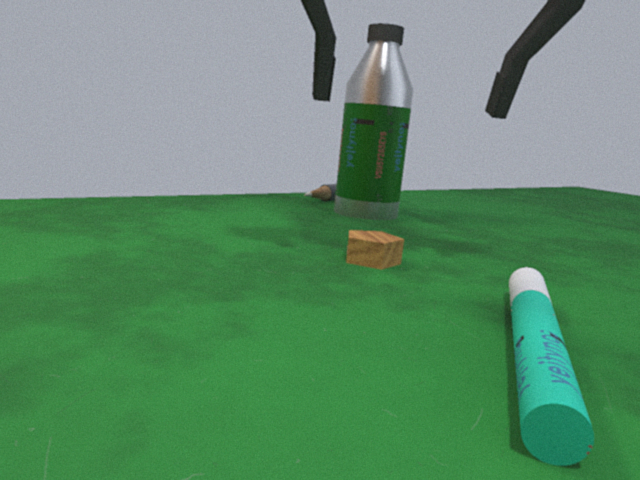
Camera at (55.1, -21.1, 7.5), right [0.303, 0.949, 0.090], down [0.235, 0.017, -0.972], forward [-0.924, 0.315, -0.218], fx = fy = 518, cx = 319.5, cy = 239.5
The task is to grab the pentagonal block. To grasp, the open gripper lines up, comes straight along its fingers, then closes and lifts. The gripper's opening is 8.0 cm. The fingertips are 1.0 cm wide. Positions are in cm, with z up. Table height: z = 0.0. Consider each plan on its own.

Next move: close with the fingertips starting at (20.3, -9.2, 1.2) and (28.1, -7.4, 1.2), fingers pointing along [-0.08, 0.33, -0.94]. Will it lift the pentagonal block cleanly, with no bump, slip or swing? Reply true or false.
false

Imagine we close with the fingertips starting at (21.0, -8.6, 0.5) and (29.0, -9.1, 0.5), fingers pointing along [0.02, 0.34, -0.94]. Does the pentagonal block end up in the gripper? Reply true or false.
false

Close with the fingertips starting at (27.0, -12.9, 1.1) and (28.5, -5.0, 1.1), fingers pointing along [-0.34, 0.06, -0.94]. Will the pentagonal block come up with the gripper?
Yes.

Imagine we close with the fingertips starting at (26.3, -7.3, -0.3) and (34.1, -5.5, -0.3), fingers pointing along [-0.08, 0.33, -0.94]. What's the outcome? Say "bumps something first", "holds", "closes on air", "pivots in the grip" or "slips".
bumps something first
